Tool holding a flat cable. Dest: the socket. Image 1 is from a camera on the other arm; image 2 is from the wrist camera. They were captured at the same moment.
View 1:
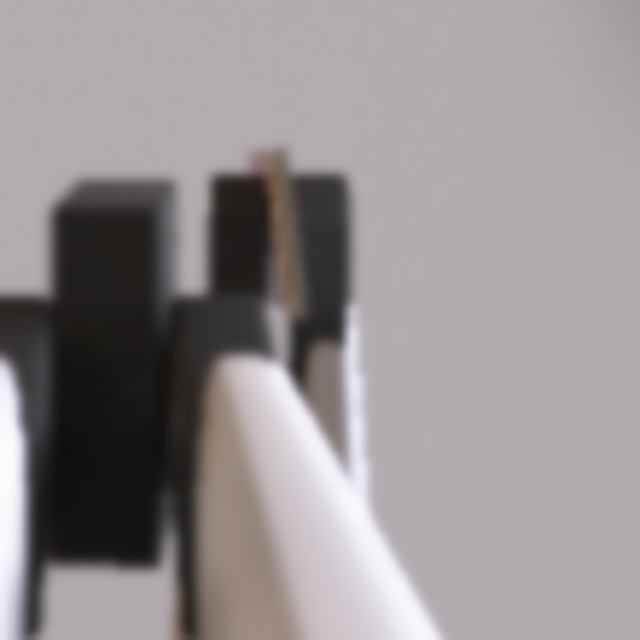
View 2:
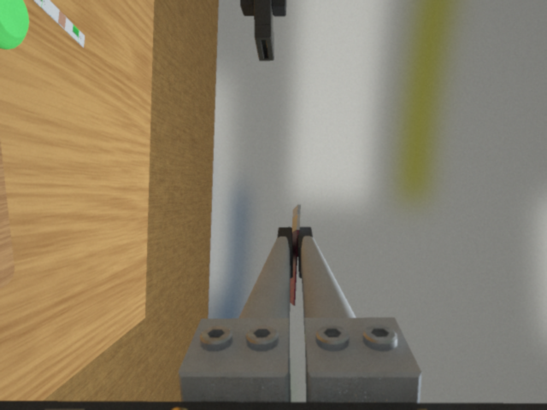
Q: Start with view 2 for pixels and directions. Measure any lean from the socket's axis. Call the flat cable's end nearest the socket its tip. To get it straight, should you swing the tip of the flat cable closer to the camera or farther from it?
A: closer

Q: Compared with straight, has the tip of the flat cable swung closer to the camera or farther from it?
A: farther

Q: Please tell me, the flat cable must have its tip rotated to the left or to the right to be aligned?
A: To the left.

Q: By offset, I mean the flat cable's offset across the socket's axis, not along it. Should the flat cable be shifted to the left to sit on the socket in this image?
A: Yes

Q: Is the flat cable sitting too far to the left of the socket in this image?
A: No

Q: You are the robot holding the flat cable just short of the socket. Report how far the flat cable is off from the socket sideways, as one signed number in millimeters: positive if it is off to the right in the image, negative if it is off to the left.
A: +12 mm

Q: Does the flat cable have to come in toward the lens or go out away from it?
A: in
